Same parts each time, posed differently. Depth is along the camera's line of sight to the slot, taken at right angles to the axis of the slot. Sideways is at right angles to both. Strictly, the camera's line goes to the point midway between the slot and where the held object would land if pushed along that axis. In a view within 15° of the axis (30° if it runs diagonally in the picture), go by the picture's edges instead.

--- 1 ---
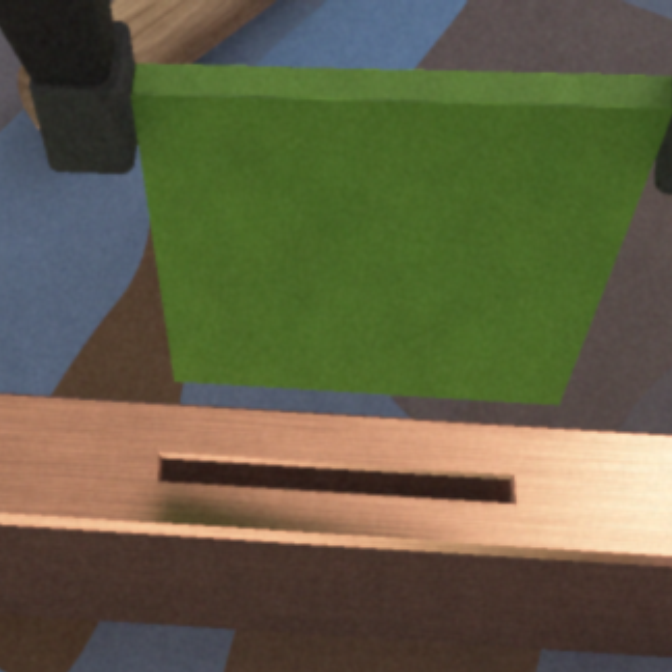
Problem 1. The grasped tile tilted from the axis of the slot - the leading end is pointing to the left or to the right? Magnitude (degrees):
Right, 5.7 degrees
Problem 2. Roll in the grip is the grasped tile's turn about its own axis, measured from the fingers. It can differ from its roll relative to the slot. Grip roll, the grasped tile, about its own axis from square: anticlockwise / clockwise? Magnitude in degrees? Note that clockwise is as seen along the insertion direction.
0.0 degrees
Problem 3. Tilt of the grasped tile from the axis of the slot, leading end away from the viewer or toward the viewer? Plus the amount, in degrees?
Away, 9.7 degrees
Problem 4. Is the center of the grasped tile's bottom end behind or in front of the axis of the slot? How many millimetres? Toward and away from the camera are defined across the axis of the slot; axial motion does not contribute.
Behind, 3.4 mm
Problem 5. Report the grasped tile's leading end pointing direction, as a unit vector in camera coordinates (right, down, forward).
[0.14, 0.31, 0.94]

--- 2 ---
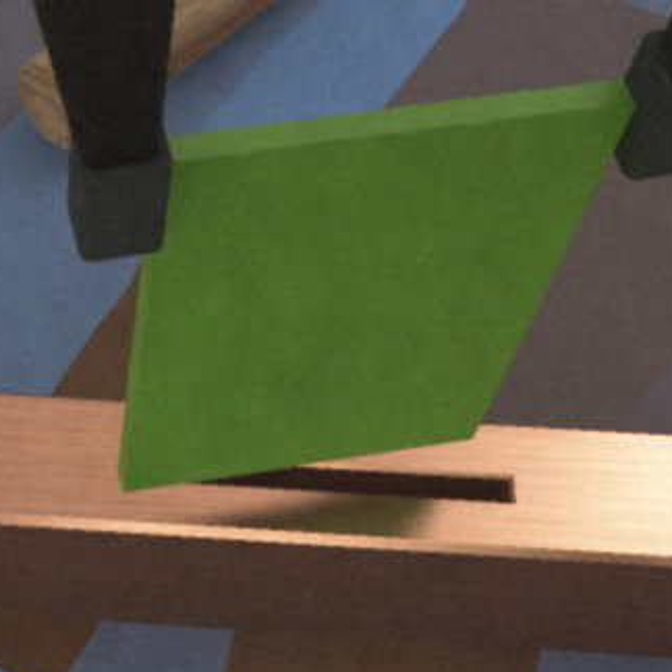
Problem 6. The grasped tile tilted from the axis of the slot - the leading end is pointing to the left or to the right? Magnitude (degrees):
Left, 0.1 degrees
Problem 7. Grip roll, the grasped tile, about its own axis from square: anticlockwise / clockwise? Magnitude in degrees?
0.0 degrees
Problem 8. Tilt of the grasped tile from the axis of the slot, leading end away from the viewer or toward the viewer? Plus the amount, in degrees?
Toward, 2.4 degrees
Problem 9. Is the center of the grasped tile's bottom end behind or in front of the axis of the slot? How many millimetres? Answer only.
In front, 4.3 mm
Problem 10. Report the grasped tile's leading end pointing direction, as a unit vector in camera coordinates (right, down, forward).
[-0.03, 0.46, 0.89]

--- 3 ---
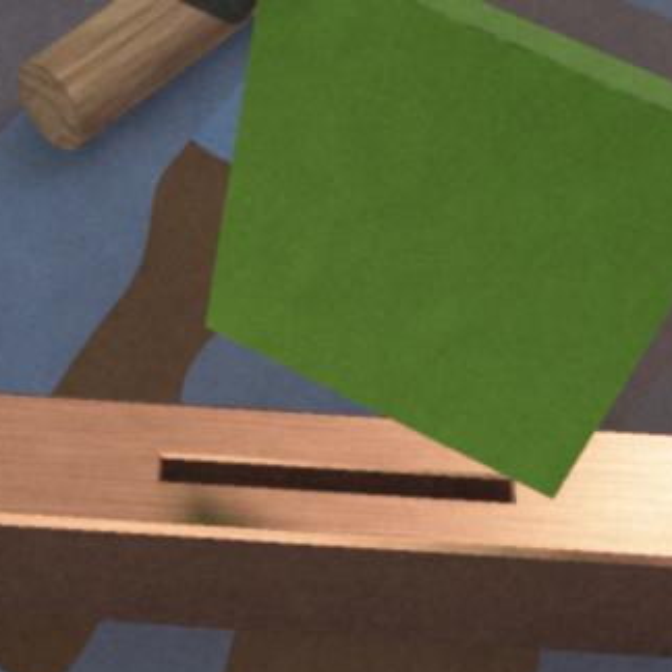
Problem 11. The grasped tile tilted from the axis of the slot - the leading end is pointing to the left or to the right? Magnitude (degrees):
Right, 0.3 degrees
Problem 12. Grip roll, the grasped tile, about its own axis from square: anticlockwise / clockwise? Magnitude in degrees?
0.0 degrees
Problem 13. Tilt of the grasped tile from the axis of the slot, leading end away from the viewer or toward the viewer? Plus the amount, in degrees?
Toward, 0.2 degrees
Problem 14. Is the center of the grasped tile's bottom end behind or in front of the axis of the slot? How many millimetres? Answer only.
In front, 1.4 mm
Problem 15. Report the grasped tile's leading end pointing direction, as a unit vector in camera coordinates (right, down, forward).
[-0.01, 0.43, 0.90]

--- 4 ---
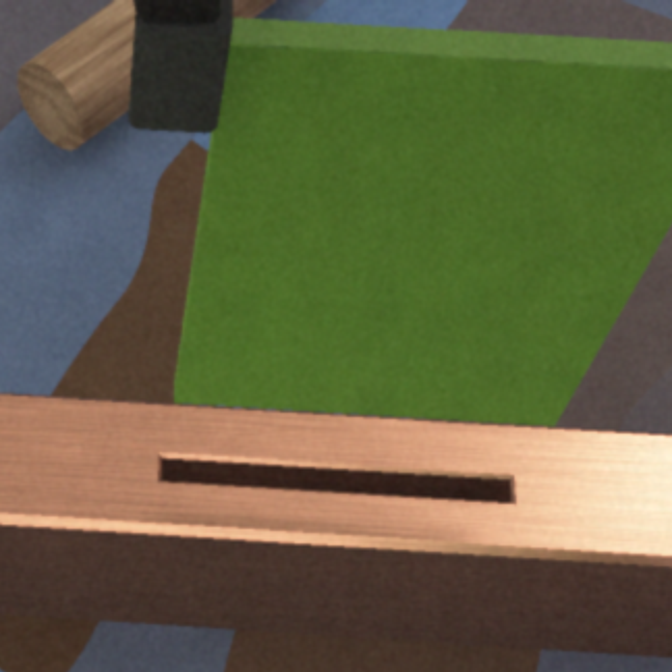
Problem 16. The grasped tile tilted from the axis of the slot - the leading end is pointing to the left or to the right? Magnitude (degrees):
0.0 degrees
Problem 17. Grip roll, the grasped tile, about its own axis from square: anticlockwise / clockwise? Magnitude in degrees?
0.0 degrees
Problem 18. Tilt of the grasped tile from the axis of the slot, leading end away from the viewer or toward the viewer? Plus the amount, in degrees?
0.0 degrees
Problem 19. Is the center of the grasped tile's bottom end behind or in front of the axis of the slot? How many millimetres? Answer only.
0.0 mm
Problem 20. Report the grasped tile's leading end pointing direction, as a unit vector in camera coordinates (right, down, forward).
[-0.01, 0.43, 0.90]

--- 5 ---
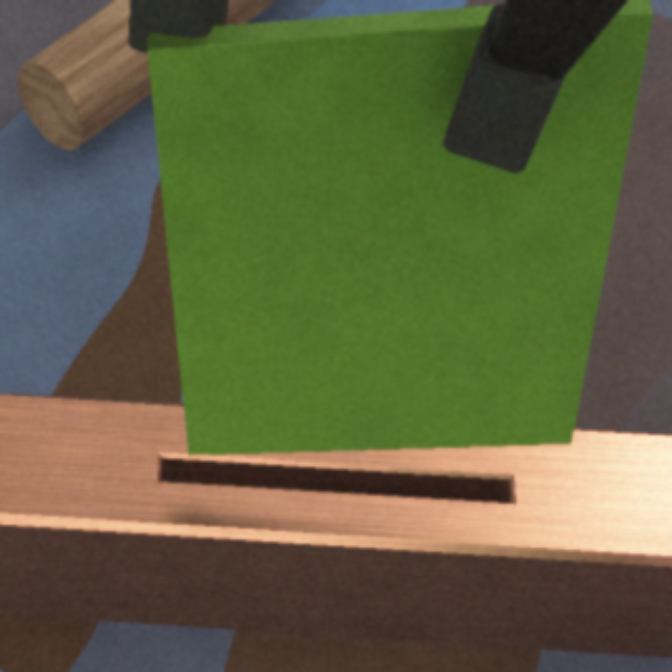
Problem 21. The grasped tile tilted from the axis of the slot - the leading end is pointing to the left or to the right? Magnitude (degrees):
Right, 12.4 degrees
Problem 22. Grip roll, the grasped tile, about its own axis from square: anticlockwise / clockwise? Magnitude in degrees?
Anticlockwise, 17.9 degrees
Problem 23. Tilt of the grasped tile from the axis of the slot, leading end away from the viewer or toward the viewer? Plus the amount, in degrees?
Toward, 7.8 degrees
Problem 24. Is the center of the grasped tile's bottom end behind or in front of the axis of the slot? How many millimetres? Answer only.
In front, 1.9 mm
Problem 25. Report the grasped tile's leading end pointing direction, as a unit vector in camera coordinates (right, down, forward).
[0.14, 0.60, 0.79]

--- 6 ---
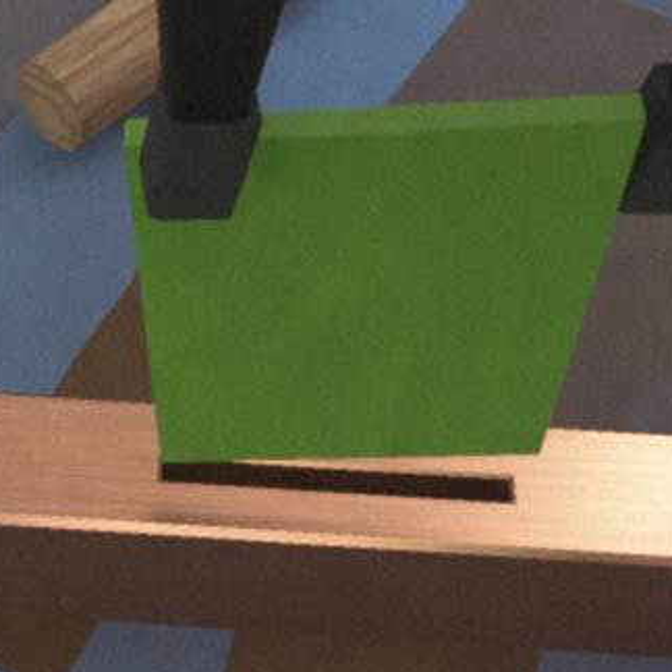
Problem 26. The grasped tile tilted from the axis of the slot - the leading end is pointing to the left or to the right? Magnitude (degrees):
Right, 7.2 degrees
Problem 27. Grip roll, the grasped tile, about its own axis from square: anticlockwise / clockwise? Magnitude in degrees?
Clockwise, 9.0 degrees
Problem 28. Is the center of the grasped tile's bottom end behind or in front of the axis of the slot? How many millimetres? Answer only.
In front, 3.7 mm
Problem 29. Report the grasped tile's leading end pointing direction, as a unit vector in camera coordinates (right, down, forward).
[0.12, 0.43, 0.90]

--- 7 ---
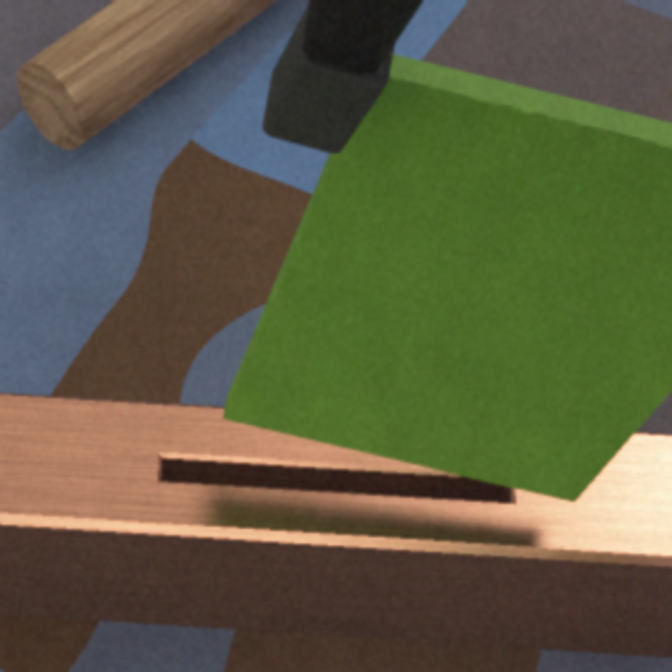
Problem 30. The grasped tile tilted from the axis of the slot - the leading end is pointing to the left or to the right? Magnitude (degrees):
Left, 6.2 degrees
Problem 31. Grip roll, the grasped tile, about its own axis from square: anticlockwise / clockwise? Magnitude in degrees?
Clockwise, 1.4 degrees
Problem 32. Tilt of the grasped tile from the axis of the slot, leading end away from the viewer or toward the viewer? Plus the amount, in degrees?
Toward, 4.6 degrees
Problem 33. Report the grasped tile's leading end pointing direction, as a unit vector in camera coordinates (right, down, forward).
[-0.14, 0.45, 0.88]

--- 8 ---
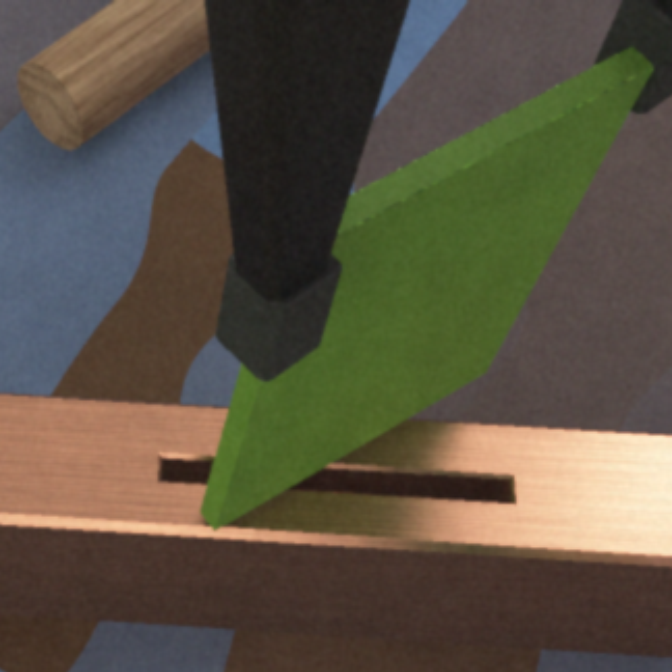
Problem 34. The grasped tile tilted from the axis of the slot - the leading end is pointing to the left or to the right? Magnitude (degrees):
Left, 2.1 degrees
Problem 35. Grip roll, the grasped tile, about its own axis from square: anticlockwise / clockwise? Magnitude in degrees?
Clockwise, 5.8 degrees
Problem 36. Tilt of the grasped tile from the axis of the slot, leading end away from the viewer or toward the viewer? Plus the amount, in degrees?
Away, 0.1 degrees
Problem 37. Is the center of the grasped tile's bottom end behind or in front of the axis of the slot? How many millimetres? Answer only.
Behind, 6.8 mm
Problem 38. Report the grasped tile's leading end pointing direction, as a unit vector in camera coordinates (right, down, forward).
[-0.04, 0.41, 0.91]
